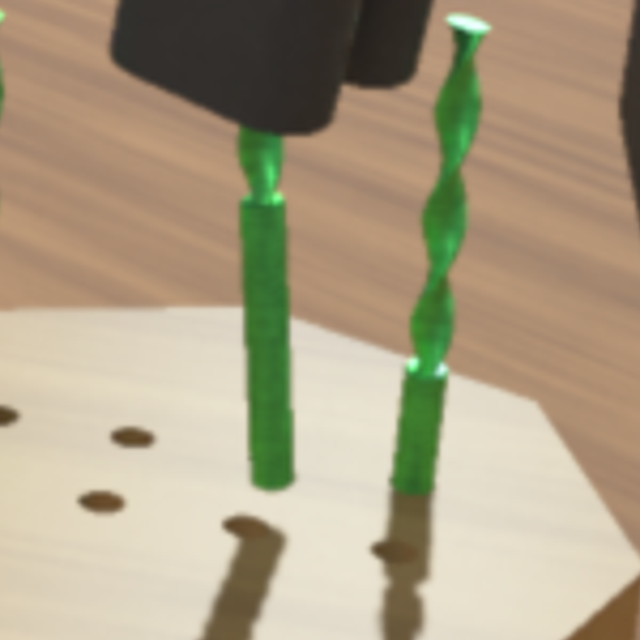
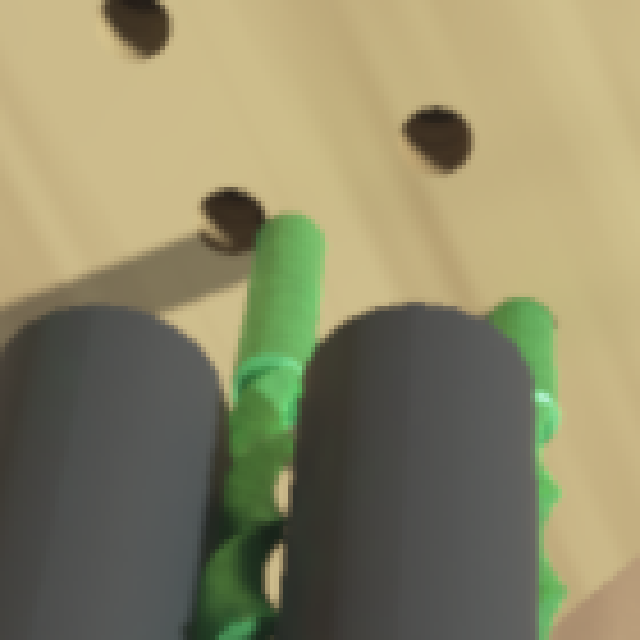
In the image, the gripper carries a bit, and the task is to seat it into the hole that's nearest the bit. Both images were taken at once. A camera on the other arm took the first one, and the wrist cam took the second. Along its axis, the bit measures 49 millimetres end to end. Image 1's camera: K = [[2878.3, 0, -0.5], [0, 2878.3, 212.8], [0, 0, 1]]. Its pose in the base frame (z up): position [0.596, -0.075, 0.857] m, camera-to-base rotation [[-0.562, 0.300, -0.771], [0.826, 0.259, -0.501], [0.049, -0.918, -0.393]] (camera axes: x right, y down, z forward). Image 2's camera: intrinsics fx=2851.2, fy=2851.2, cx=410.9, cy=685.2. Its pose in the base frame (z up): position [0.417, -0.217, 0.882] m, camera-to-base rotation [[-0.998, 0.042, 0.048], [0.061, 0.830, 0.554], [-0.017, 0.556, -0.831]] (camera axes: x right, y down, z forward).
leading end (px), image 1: [272, 485]
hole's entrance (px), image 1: [246, 526]
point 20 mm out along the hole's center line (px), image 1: [270, 276]
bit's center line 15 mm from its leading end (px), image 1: [265, 291]
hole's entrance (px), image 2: [231, 221]
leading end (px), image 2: [291, 244]
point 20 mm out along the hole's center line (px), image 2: [198, 418]
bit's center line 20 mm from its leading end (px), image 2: [272, 380]
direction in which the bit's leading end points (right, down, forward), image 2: [0.00, -0.42, 0.91]
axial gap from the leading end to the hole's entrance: 2 mm
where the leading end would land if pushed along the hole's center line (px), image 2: [293, 224]
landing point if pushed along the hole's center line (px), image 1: [270, 512]
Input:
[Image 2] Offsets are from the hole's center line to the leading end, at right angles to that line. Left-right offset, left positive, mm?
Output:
-3 mm
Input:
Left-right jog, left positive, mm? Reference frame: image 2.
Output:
3 mm
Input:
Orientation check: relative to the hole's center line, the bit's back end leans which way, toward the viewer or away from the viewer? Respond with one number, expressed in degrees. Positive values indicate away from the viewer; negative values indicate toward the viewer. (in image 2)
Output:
-8.8
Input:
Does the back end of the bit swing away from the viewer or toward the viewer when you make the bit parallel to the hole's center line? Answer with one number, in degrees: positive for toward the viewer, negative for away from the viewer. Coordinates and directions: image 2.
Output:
-8.8
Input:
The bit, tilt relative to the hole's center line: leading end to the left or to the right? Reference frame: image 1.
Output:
right
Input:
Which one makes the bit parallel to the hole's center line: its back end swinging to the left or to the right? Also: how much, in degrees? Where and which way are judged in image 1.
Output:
7.1° right
